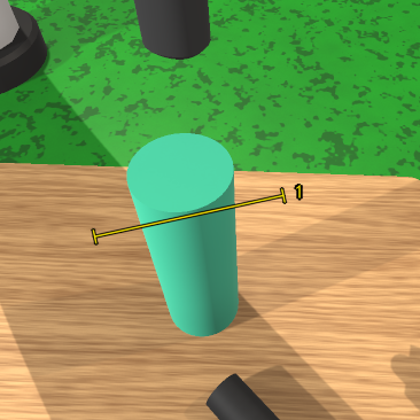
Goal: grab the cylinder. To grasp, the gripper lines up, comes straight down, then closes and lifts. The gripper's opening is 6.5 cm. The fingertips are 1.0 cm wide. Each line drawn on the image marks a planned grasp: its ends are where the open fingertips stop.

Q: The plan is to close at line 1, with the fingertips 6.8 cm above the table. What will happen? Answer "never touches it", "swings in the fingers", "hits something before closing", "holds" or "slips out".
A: holds
